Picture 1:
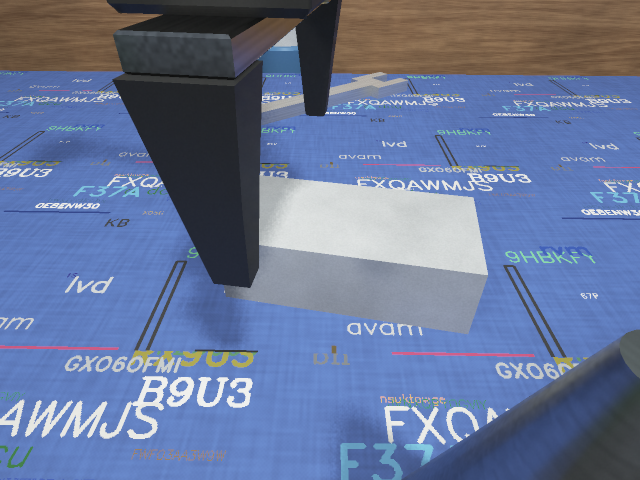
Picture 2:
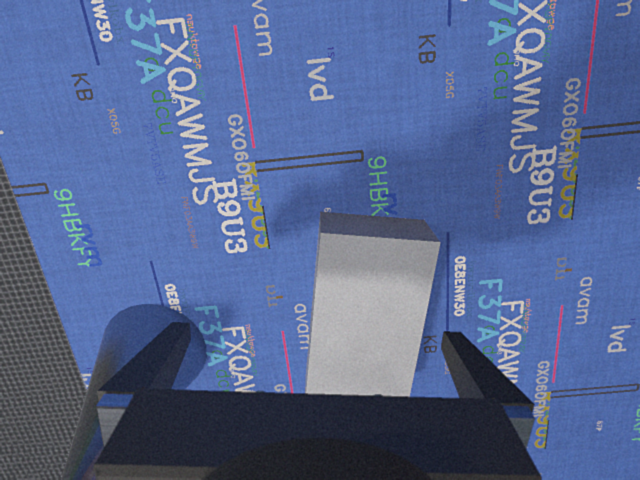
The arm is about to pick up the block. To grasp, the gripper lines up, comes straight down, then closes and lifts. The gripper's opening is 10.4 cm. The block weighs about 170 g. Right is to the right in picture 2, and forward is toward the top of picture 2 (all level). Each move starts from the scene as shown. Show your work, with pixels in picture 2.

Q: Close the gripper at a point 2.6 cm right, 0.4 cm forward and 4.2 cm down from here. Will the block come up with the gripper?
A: Open fingertips: [264, 276] and [471, 284]
Their height above the table: 2.4 cm
Way in: clear.
The fingers overlap it by 0.8 cm from their tips.
Width at the pads: 5.5 cm
Once gripped, the pads press on it head-on.
Weight: about 170 g
Center of mass: [363, 317], 2.6 cm horizontally from the middle of where it's gripped
The pads can hold that.
Answer: Yes.

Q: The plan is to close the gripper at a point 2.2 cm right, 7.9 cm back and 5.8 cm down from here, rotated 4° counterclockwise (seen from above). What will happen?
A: Open fingertips: [266, 394] and [439, 389]
Their height above the table: 0.9 cm
Way in: clear.
The fingers overlap it by 2.4 cm from their tips.
They meet a corner or a slope.
That's too steep for friction to hold.
Answer: It slips out as the fingers close.

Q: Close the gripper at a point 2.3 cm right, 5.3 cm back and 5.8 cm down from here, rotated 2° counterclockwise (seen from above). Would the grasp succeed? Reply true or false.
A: Open fingertips: [266, 355] and [444, 356]
Their height above the table: 0.8 cm
Way in: clear.
The fingers overlap it by 2.4 cm from their tips.
Width at the pads: 5.6 cm
Once gripped, the pads press on it head-on.
Weight: about 170 g
Center of mass: [363, 317], 3.1 cm horizontally from the middle of where it's gripped
The pads can hold that.
Answer: true

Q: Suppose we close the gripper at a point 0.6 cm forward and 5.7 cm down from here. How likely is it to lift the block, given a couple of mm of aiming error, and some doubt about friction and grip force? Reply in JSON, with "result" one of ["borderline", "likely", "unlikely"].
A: Open fingertips: [217, 260] and [413, 268]
Their height above the table: 1.0 cm
Way in: a finger hits the block at [432, 281].
Answer: {"result": "unlikely"}

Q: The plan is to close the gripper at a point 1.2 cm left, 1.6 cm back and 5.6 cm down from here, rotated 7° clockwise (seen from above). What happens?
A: Open fingertips: [198, 287] and [387, 314]
Their height above the table: 1.1 cm
Way in: a finger hits the block at [405, 332].
Answer: A finger hits the block on the way in.
